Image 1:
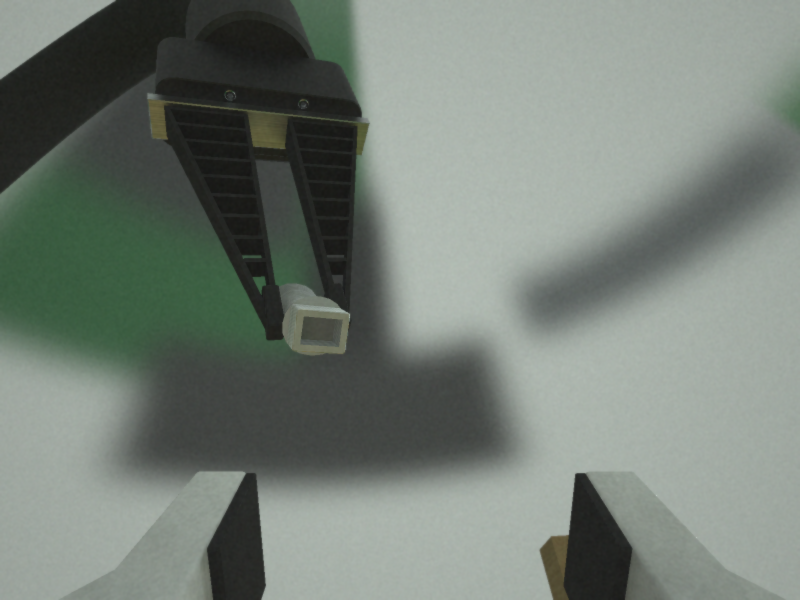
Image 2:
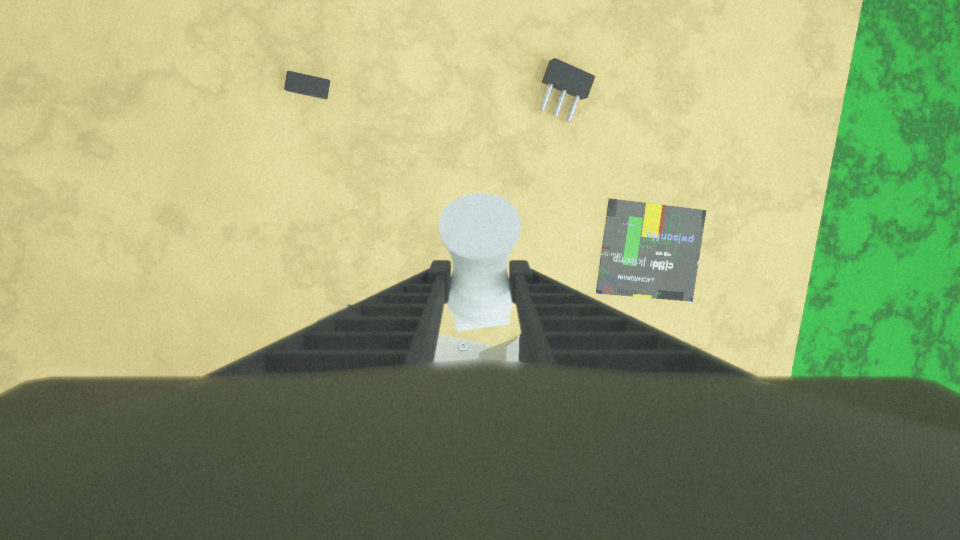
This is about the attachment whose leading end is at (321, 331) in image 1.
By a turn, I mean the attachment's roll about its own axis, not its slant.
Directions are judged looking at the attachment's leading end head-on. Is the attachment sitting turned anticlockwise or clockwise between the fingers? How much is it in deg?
8° clockwise
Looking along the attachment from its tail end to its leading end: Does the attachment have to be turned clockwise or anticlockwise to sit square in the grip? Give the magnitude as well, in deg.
8° clockwise
